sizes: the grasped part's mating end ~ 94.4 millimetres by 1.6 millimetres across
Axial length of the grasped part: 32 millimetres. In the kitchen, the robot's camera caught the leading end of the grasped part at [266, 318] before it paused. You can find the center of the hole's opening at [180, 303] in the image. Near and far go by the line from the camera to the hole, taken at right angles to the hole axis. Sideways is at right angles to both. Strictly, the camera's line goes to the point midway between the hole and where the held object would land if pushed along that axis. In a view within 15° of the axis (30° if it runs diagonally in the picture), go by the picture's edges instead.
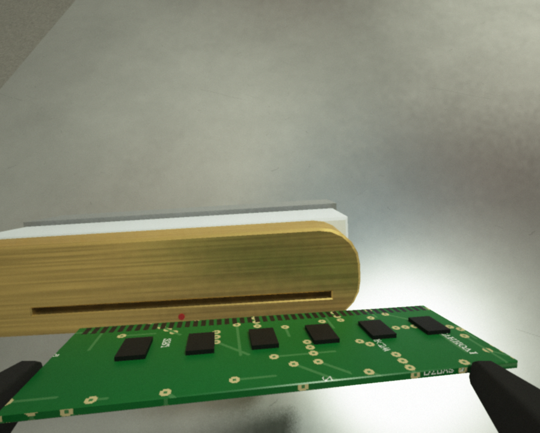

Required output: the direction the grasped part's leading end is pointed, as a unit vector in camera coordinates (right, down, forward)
[-0.17, -0.09, 0.98]
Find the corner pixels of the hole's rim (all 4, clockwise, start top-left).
[36, 308], [325, 291], [325, 298], [37, 314]
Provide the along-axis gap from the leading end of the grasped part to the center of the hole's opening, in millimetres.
12.6
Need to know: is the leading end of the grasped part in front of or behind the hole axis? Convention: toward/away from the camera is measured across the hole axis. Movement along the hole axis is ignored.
in front
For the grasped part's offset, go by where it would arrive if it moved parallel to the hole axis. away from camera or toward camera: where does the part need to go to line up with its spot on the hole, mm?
away from camera, 11.6 mm
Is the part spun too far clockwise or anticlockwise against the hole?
clockwise
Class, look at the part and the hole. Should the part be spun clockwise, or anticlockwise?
anticlockwise
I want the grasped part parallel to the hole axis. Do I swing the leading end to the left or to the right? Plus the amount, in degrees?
9° right
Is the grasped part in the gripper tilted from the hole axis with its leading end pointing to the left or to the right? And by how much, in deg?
9° left
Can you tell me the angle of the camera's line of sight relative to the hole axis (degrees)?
27
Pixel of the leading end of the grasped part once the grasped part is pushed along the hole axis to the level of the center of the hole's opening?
[267, 301]
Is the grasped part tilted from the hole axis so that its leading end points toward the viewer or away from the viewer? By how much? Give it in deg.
5° away
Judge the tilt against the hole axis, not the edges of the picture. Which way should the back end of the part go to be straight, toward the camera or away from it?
Away from the camera, by 5°.
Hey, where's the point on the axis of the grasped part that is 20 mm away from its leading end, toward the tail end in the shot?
[279, 355]
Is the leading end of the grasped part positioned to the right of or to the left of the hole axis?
right
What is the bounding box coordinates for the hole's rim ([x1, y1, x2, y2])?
[36, 291, 325, 314]
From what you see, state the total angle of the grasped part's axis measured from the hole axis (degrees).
10
